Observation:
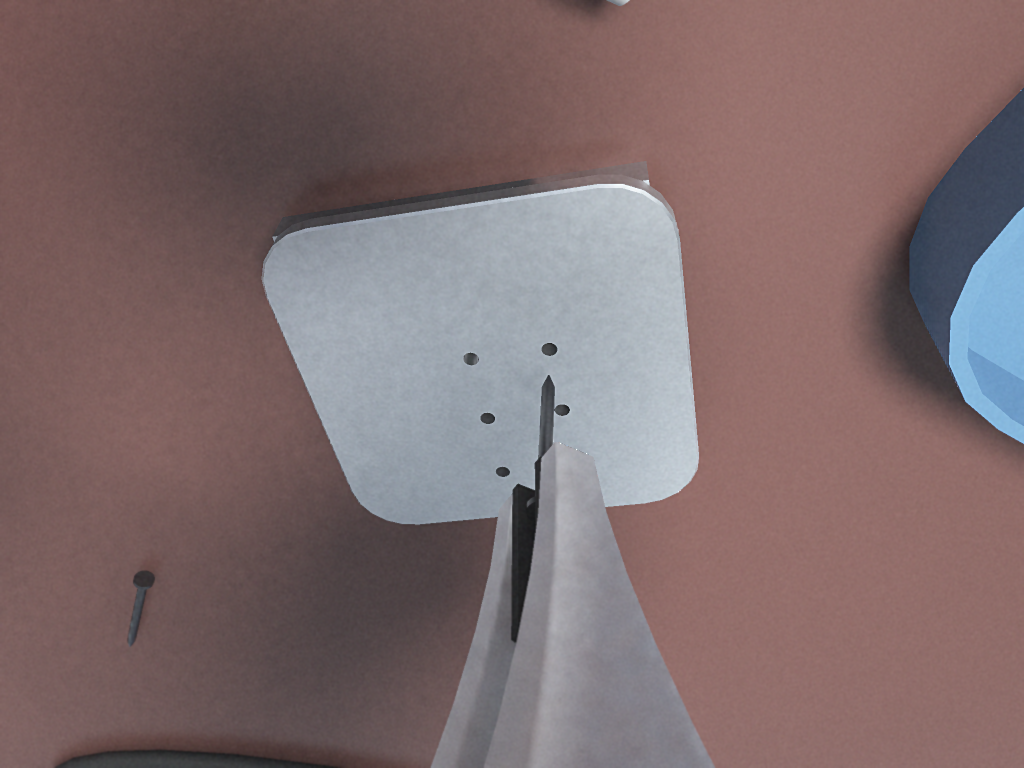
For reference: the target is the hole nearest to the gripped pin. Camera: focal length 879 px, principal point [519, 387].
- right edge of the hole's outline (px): [557, 349]
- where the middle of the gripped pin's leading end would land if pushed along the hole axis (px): [549, 348]
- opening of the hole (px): [549, 349]
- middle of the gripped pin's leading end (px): [548, 375]
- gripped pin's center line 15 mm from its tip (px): [546, 440]
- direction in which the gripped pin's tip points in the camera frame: [0.05, -0.63, 0.77]

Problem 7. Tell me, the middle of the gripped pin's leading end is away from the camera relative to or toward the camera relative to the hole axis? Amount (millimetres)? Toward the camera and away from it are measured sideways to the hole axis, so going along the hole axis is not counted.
toward, 0.1 mm

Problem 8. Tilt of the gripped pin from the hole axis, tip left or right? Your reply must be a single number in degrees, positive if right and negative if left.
0
